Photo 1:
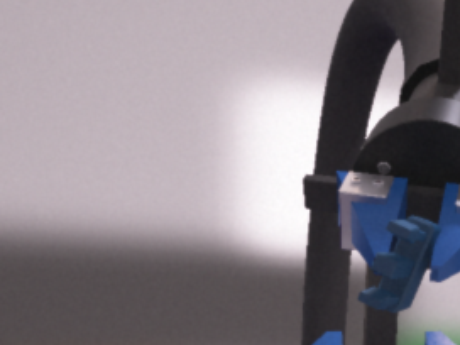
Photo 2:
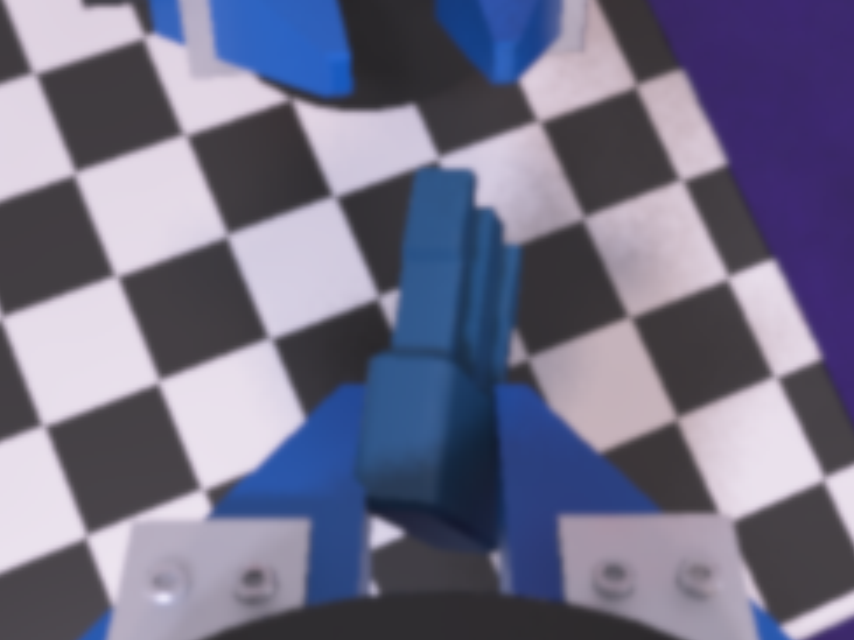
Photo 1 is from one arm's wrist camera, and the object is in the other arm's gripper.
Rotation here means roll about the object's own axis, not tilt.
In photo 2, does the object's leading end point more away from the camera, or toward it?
away
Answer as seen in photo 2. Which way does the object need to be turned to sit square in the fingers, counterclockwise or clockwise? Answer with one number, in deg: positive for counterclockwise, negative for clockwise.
-17
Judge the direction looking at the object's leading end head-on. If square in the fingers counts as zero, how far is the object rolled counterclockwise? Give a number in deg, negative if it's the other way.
-17
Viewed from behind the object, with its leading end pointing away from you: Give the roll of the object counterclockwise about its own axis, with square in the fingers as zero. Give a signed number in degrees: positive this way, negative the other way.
+17
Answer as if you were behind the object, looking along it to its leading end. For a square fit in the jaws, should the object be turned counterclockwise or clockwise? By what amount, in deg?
clockwise, 17°
